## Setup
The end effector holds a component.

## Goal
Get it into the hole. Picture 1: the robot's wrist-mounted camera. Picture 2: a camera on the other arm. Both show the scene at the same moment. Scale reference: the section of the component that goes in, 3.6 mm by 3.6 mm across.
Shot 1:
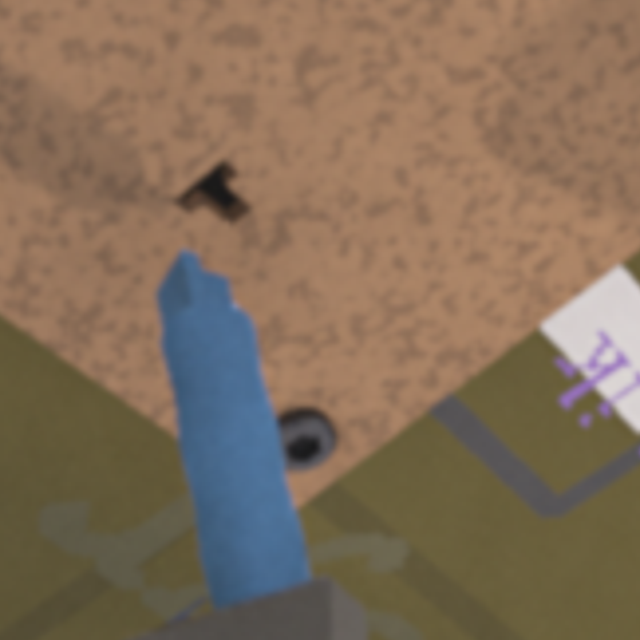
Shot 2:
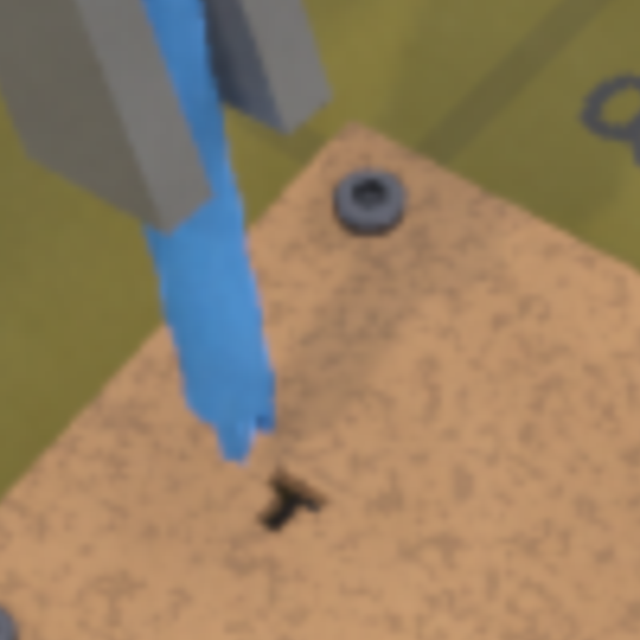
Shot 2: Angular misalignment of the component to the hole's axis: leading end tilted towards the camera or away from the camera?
Towards

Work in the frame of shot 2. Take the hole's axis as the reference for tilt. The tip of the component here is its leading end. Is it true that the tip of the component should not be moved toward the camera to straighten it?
Yes

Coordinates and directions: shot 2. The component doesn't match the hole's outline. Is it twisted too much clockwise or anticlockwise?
anticlockwise

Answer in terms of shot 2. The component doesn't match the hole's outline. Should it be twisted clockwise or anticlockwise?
clockwise

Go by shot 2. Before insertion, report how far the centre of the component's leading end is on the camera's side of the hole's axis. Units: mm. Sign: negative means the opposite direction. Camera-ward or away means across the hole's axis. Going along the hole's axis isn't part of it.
-2.1

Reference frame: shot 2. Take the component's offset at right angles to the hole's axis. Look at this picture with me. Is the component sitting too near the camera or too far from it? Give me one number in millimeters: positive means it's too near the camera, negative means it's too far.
-2.1 mm

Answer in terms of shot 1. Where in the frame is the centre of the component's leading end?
(195, 277)

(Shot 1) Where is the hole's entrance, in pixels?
(220, 199)

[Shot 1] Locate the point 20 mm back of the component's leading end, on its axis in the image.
(249, 534)

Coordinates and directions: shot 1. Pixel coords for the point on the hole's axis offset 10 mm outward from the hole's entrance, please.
(254, 304)

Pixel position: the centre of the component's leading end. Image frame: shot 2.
(241, 439)

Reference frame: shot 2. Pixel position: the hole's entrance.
(285, 505)

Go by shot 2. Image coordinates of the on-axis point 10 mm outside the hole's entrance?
(278, 413)

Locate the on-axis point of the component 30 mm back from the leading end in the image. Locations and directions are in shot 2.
(168, 110)

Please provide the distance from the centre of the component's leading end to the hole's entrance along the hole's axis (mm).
4.5 mm

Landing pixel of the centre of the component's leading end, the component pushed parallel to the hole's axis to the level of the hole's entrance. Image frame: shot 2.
(245, 480)

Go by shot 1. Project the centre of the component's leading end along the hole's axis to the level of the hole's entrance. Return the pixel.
(181, 230)
